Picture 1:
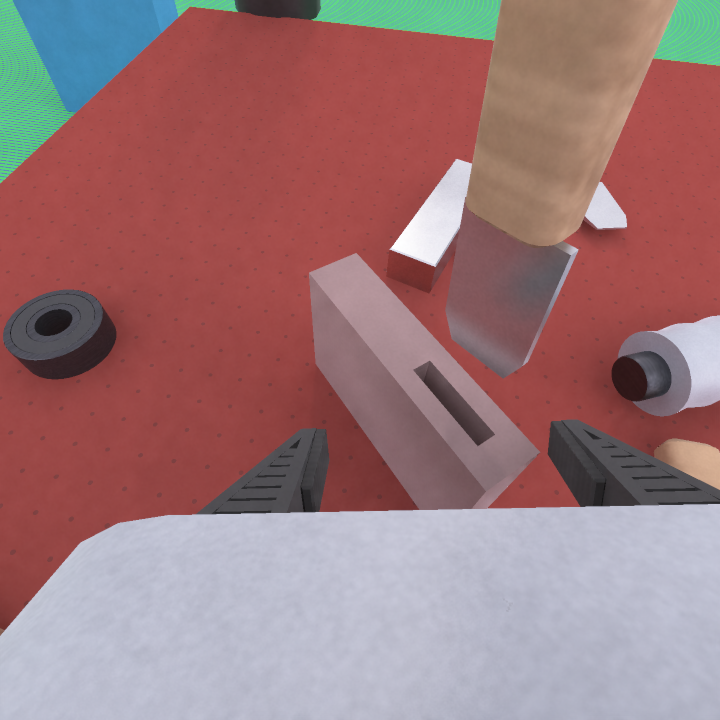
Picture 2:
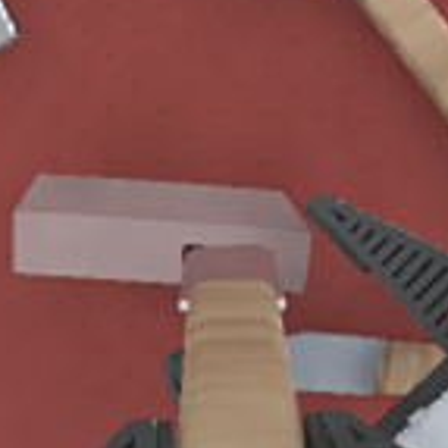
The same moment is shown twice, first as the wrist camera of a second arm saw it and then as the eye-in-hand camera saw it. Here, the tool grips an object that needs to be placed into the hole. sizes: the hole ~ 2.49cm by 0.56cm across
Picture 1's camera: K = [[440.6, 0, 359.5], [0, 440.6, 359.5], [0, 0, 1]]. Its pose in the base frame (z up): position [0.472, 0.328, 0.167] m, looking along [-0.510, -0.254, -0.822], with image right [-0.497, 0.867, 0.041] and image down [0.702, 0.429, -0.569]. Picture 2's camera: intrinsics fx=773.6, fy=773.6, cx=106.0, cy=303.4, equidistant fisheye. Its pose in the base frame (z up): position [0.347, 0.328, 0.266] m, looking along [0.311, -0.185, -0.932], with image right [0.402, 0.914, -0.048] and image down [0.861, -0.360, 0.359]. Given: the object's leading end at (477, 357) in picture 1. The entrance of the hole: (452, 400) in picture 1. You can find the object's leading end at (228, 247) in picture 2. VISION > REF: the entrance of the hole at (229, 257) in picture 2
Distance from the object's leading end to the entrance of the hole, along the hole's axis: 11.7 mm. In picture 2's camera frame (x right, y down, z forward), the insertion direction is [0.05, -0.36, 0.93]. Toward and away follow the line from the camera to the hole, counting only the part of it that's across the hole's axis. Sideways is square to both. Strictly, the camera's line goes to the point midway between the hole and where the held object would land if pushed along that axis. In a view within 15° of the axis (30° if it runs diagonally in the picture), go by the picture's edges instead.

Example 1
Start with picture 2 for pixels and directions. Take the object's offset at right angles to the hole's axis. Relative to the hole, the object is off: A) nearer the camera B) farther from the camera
A
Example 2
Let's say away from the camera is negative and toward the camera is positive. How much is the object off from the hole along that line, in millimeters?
+6.5 mm
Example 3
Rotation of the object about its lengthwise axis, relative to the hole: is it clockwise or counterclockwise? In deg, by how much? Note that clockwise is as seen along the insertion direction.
7° counterclockwise
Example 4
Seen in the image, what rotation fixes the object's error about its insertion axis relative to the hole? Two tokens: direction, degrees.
clockwise 7
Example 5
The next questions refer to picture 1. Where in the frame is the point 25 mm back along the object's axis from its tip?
(502, 275)
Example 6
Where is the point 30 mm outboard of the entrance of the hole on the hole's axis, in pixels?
(485, 323)
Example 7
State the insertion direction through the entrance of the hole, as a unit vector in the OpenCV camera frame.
[-0.04, 0.57, 0.82]
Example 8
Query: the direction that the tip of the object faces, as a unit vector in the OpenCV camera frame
[0.03, 0.60, 0.80]
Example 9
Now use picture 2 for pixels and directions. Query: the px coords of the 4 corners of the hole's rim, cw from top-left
(183, 243), (276, 250), (274, 270), (181, 263)
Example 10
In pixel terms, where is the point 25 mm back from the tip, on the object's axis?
(231, 284)
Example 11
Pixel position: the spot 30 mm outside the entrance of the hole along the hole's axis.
(242, 297)
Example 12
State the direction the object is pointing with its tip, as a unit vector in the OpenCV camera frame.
[0.13, -0.39, 0.91]
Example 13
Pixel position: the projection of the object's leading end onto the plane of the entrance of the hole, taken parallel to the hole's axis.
(223, 234)
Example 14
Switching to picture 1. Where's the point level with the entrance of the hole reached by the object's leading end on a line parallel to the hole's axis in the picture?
(465, 383)
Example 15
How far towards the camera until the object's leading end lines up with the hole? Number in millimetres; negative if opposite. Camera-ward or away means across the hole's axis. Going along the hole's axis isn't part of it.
6.4
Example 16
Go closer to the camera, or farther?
Closer.
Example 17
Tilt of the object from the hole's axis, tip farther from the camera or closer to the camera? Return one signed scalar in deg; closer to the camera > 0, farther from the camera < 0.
0
